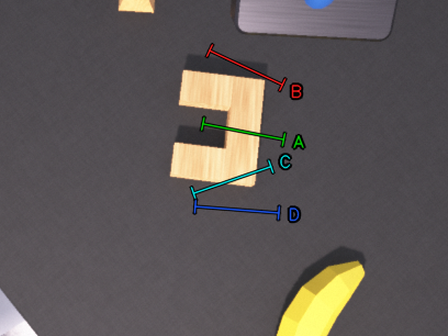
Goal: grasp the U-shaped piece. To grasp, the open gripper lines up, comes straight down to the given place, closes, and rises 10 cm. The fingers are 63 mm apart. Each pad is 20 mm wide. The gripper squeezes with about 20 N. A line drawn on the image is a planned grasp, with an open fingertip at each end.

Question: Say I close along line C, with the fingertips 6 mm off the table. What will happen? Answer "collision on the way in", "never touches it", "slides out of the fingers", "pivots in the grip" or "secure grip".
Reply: slides out of the fingers
